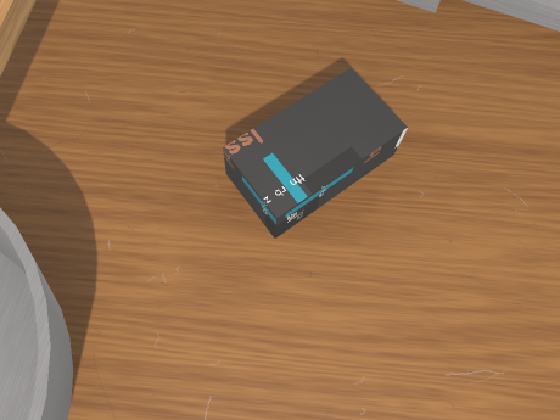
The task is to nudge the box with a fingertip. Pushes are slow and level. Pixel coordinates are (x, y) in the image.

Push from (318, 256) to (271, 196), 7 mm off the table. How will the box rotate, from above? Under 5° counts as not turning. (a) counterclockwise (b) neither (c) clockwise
c
